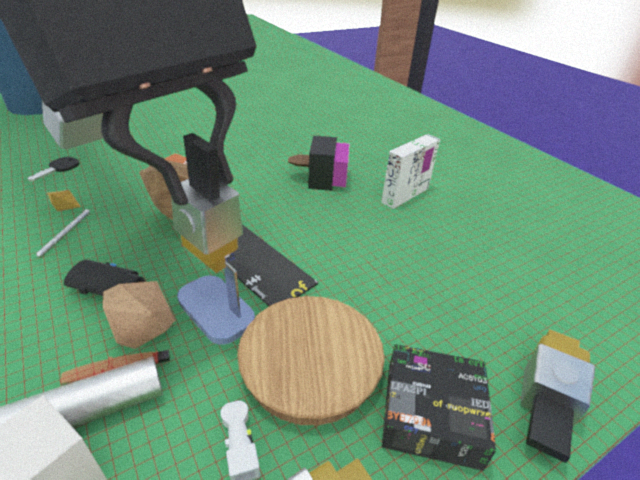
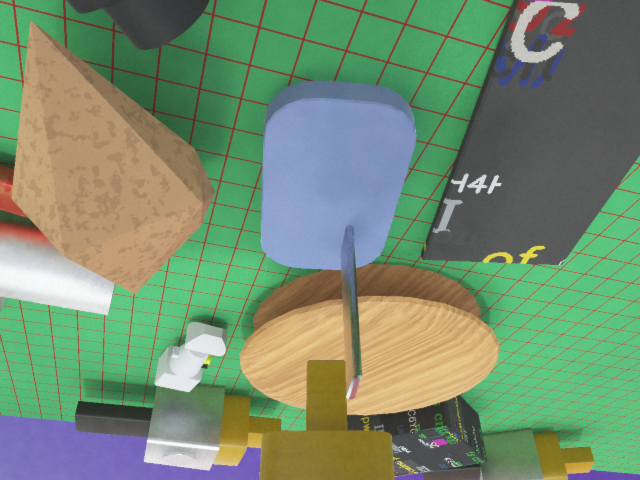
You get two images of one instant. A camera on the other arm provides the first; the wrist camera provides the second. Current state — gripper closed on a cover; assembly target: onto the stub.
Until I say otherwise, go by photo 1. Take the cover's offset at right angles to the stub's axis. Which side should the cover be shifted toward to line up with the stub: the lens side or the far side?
the lens side

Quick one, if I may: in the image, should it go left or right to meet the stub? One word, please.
right

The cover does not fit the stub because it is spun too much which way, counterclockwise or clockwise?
counterclockwise

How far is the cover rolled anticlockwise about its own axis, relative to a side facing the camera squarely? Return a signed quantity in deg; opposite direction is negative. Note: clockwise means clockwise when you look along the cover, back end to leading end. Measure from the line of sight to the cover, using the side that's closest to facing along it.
+34

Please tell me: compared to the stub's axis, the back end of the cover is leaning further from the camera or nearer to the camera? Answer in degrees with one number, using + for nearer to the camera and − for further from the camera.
+4

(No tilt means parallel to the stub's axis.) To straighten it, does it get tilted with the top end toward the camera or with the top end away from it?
Top away

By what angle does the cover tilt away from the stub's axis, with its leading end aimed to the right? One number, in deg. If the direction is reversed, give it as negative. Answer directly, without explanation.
-2

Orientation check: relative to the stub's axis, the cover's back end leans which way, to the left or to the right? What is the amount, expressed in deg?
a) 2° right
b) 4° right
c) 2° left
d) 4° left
a

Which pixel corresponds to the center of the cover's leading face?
(211, 262)

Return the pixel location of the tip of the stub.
(229, 266)

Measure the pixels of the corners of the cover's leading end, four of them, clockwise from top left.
(197, 258), (207, 252), (226, 267), (216, 273)

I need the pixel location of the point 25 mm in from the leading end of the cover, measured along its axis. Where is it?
(208, 233)

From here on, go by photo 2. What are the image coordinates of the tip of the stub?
(354, 389)

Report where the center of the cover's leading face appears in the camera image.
(326, 375)

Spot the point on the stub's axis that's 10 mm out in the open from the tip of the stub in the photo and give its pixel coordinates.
(356, 432)

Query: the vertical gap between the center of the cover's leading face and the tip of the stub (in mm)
0.9

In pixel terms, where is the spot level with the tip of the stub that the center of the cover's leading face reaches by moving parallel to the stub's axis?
(326, 371)

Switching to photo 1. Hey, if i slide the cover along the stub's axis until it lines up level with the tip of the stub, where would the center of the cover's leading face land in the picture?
(212, 263)
